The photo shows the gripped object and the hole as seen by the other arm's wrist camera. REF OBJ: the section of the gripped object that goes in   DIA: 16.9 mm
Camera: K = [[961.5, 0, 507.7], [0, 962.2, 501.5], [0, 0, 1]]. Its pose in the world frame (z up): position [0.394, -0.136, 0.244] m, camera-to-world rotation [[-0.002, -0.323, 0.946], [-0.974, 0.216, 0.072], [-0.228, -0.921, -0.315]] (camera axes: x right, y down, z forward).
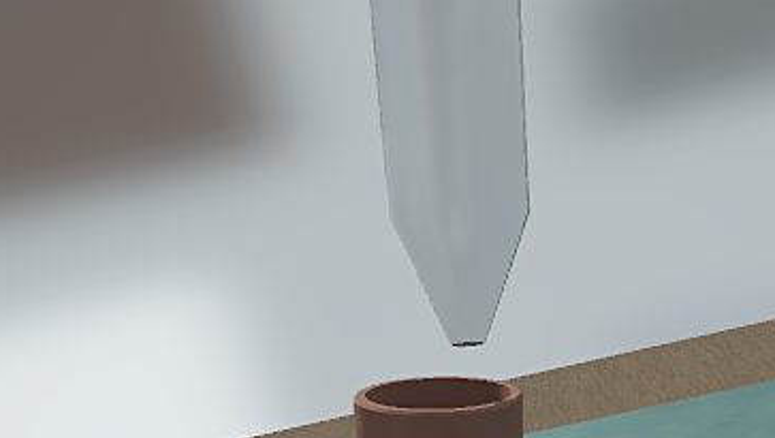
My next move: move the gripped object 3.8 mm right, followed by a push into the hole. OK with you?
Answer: Not yet. That move goes the wrong way. Tilt the gripped object's rear end 3° right and 2° to the near side, pivoting on its tip. Move the gripped object 3.8 mm left. Then guide it straight in.
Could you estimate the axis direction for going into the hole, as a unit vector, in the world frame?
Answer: [0.00, 0.22, -0.98]
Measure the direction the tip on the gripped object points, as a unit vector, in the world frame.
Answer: [-0.04, 0.17, -0.98]
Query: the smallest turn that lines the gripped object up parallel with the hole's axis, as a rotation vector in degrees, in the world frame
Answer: [3, -2, 0]
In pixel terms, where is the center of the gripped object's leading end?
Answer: (468, 344)
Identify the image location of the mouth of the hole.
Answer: (438, 392)
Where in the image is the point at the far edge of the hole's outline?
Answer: (439, 377)
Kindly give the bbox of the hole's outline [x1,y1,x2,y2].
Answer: [364, 377, 511, 409]
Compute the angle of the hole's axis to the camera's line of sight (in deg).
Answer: 78
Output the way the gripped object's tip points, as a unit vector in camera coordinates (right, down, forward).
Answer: [0.05, 0.96, 0.29]
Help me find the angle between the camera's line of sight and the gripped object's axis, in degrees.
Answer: 83
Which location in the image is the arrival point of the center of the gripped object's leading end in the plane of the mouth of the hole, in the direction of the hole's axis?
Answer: (469, 392)
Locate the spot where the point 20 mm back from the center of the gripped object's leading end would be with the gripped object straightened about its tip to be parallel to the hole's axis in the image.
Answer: (464, 172)
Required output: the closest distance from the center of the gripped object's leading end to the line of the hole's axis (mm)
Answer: 3.8
